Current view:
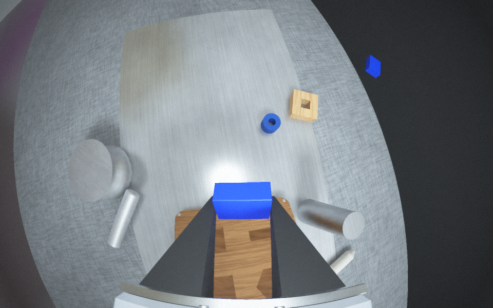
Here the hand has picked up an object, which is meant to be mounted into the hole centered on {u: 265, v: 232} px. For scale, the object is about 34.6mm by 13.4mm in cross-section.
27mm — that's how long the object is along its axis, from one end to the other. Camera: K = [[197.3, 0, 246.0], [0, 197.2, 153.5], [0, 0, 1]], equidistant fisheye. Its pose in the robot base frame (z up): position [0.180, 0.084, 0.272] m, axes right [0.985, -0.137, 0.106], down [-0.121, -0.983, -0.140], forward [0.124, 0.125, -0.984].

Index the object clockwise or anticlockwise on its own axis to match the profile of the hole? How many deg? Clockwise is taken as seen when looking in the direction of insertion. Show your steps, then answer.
Across its leading end, its midline runs from (220, 211) to (267, 210)
Matched to the hole, that would run from (220, 214) to (267, 207)
So it's rolled about 10° clockwise
So: Anticlockwise, 10°
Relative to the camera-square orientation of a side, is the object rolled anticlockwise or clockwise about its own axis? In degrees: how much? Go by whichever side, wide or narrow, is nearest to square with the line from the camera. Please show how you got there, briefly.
Across its leading end, its midline runs from (220, 211) to (267, 210)
Square to the camera, that would run from (220, 212) to (267, 208)
So it's rolled about 5° clockwise
So: Clockwise, 5°
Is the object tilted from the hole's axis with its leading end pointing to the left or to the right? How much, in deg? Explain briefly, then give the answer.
Leading end at (243, 211)
20 mm back along its center line: (242, 196)
If it were straight, that would be at (243, 195)
The difference has a component of 0.7 px to the left
At about 1.61 px/mm, that's 0.7 / 1.61 = 0.4 mm
Its back end leans asin(0.4 / 20) = 1° that way, so its leading end points to the right
So: Right, 1°
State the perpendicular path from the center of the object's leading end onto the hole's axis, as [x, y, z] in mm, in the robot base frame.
[24.8, 9.0, -7.0]
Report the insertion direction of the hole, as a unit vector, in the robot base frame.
[0.00, -0.61, -0.79]
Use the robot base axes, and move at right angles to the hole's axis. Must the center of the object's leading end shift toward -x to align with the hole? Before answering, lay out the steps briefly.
Move to the right ≈ 20.4 mm, along [0.96, -0.23, 0.18]
Move further from the camera ≈ 18.2 mm, along [0.29, 0.75, -0.59]
x: 20.4 × 0.96 + 18.2 × 0.29 = 24.9 mm
So: No
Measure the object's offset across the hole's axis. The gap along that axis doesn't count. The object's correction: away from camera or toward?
Away from the camera.
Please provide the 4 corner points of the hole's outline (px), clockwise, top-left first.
(248, 229), (279, 223), (283, 235), (250, 241)
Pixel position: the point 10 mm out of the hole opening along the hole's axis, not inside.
(266, 228)
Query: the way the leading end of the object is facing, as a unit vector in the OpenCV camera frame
[0.03, 0.69, 0.72]
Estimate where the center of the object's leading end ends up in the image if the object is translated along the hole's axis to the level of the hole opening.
(244, 246)
